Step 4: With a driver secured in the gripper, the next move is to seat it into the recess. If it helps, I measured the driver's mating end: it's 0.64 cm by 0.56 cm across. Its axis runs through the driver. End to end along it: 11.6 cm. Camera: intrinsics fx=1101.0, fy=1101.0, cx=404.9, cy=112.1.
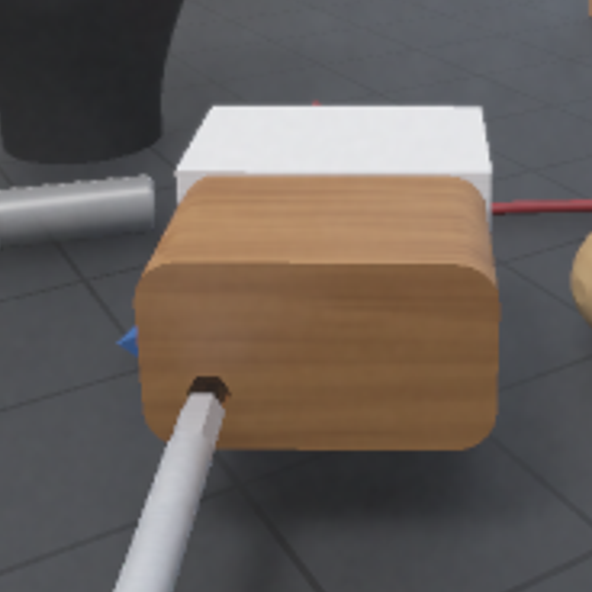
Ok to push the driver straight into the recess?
Yes. It's lined up and straight, so slide it straight in.
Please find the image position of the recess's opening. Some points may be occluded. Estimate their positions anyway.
[208, 394]
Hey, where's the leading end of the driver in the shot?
[203, 409]
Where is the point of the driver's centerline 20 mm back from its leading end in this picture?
[174, 497]
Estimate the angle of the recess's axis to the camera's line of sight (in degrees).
34
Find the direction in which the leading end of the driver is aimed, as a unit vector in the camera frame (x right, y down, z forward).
[0.01, -0.32, 0.95]
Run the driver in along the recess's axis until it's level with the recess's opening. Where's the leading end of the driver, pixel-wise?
[208, 393]
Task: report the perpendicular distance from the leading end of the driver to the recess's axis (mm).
0
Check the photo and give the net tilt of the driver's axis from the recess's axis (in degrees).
0
